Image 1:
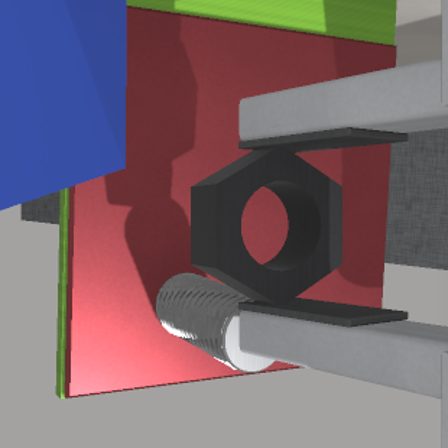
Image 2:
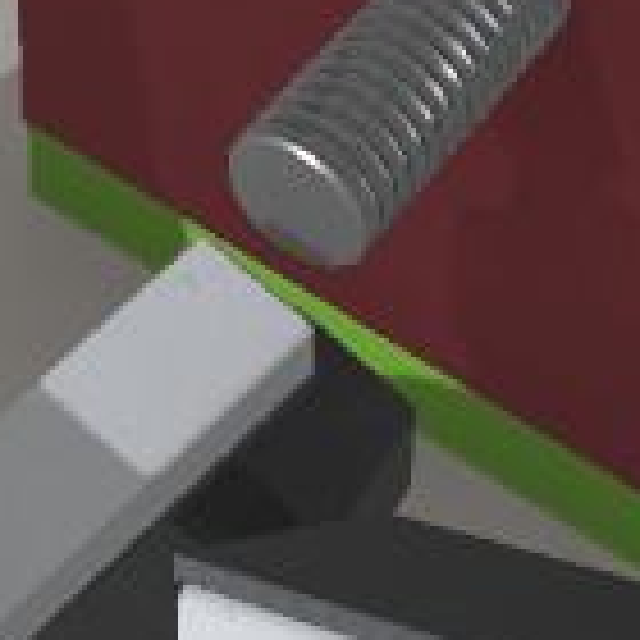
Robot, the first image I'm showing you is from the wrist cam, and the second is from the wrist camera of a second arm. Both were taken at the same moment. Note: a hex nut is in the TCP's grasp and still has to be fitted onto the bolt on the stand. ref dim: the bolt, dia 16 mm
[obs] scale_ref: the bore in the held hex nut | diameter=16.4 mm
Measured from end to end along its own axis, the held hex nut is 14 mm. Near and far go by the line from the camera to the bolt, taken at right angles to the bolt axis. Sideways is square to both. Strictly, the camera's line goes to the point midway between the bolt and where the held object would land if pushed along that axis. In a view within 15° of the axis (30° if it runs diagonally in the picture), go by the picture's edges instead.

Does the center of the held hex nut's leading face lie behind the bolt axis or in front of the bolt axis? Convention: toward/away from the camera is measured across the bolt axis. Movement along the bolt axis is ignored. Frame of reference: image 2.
Behind
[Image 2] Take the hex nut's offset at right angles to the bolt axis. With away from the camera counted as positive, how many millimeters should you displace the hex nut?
-20.7 mm
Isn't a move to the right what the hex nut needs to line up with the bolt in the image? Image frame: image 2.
No
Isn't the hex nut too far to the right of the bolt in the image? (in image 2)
Yes
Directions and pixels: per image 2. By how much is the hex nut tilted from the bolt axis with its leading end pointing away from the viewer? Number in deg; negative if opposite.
-3
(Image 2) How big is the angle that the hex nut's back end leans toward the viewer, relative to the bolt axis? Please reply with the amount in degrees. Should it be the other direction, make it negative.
-3
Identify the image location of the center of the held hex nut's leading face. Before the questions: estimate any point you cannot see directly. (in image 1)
x=251, y=225
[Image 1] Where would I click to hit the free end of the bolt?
x=256, y=336
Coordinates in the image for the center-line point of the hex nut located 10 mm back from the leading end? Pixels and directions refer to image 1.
x=273, y=225
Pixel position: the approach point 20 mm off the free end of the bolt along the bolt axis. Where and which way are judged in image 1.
x=310, y=362
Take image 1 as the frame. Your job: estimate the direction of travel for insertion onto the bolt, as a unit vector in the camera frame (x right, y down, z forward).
[-0.52, -0.09, 0.85]
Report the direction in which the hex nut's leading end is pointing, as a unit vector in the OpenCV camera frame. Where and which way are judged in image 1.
[-0.45, 0.00, 0.90]
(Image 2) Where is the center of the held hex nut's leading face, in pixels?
x=298, y=385
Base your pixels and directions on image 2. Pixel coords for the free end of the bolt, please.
x=293, y=204
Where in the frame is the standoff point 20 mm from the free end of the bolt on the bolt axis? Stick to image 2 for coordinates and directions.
x=159, y=351
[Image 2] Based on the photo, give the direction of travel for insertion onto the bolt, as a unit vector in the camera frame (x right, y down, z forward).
[0.57, -0.56, 0.60]
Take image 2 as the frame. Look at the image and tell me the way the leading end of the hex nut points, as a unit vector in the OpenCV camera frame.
[0.50, -0.66, 0.56]
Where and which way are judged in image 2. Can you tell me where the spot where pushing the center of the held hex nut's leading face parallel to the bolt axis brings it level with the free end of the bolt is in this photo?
x=309, y=371
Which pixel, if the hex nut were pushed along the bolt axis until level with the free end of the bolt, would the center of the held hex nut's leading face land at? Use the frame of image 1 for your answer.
x=247, y=224
